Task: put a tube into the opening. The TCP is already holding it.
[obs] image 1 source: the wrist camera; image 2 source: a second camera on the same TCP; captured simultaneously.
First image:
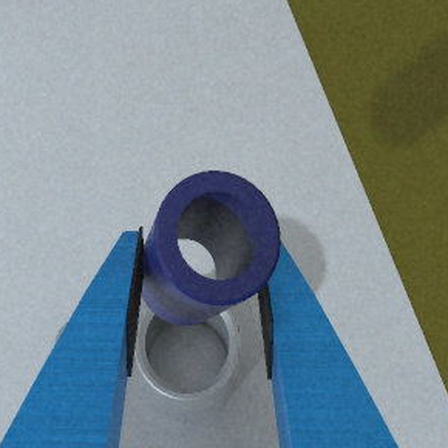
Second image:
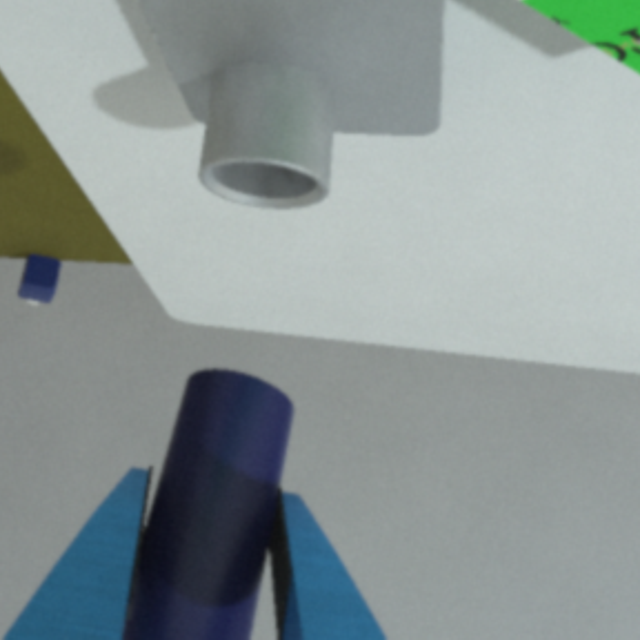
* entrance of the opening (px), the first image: [187, 339]
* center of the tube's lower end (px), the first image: [184, 272]
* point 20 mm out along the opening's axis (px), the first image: [186, 311]
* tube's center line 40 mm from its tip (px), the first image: [213, 240]
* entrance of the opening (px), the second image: [263, 186]
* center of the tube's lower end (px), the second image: [239, 398]
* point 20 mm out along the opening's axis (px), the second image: [253, 277]
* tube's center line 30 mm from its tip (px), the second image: [199, 567]
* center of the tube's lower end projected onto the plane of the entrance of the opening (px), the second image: [263, 186]
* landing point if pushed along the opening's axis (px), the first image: [187, 339]
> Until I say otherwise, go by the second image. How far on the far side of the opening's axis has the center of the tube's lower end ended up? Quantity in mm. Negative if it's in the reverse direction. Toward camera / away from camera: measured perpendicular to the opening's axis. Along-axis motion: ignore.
0.0
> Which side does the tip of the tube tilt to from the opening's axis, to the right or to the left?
right
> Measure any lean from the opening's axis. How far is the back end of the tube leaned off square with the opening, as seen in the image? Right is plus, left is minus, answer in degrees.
-7.1°
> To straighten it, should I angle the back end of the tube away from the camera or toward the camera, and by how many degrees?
Away from the camera, 15.6 degrees
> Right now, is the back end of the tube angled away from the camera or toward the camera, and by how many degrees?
Toward the camera, 15.6 degrees
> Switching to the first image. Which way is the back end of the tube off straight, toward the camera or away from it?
Toward the camera, by 15.5°.
